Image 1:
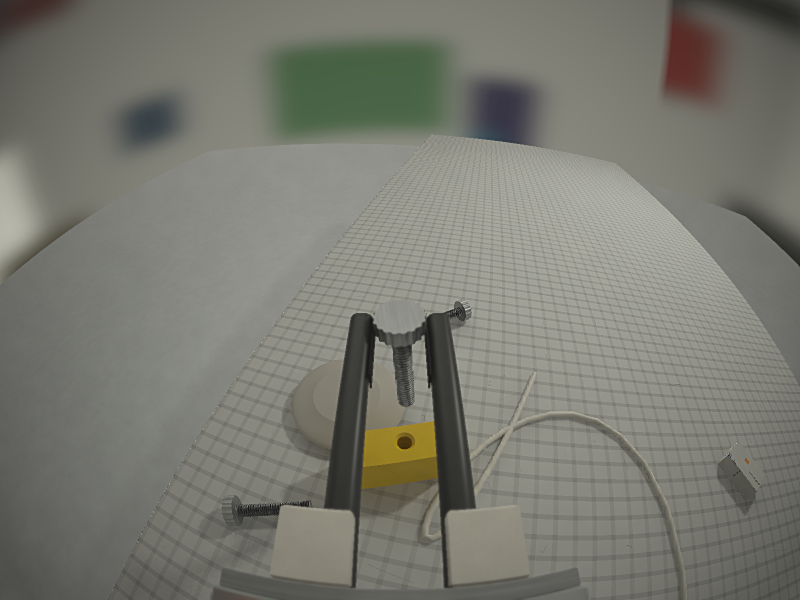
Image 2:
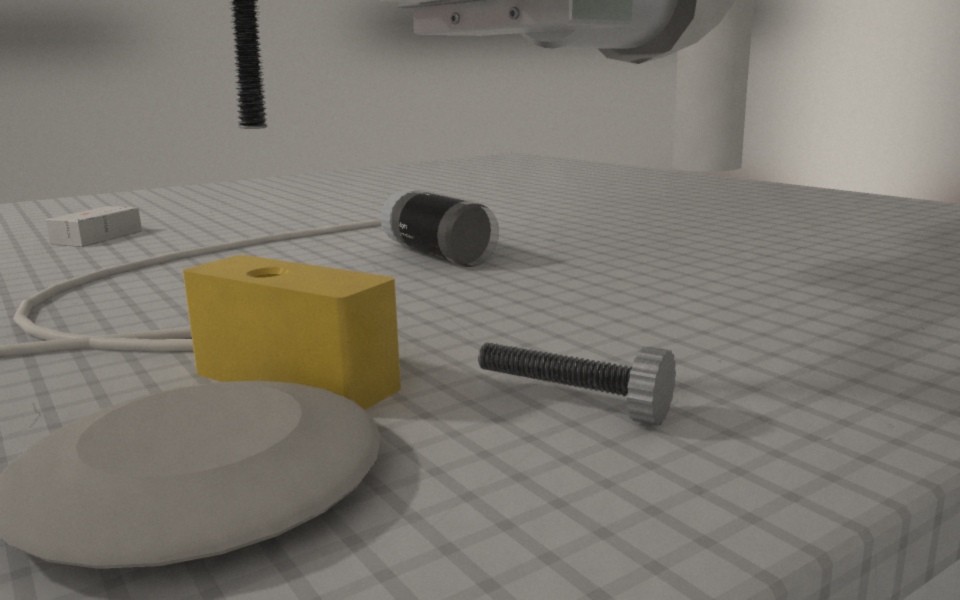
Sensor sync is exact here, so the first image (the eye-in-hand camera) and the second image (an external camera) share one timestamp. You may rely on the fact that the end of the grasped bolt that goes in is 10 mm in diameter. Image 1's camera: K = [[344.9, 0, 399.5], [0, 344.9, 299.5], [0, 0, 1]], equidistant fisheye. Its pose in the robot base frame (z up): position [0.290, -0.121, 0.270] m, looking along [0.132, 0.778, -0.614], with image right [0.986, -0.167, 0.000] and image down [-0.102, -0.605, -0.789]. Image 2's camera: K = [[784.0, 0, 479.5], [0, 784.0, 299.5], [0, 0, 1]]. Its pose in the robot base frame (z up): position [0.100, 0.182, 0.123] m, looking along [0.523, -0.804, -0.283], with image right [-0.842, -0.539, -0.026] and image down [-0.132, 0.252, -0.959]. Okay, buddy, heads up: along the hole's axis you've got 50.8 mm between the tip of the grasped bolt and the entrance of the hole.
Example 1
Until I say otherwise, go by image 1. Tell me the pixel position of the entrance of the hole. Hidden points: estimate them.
(404,441)

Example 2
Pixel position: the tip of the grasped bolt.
(406,400)

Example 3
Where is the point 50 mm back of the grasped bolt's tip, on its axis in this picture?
(401,339)

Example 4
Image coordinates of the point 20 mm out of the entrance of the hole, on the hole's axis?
(404,426)

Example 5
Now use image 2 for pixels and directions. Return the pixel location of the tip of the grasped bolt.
(252,127)

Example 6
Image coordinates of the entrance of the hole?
(267,272)

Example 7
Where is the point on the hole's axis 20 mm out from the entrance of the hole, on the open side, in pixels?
(261,217)

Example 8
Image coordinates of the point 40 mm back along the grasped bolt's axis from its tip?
(244,2)

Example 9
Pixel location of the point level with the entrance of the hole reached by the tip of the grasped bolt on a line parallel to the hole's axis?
(268,271)

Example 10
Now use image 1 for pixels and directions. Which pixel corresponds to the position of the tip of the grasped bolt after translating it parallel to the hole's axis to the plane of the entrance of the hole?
(405,442)

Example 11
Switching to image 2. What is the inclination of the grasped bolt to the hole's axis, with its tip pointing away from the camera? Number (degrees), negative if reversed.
3

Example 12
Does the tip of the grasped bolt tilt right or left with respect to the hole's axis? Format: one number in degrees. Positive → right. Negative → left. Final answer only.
-2

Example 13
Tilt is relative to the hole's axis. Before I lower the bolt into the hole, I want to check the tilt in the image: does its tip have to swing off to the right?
Yes

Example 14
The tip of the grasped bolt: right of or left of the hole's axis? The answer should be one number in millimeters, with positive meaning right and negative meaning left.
0
